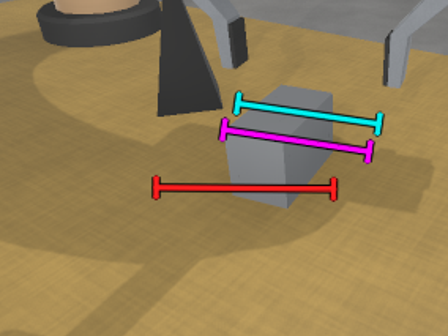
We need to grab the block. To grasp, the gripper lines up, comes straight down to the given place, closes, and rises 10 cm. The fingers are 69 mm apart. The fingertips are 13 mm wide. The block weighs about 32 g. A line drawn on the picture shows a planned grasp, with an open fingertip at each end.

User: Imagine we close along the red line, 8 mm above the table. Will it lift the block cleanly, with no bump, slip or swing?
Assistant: No.
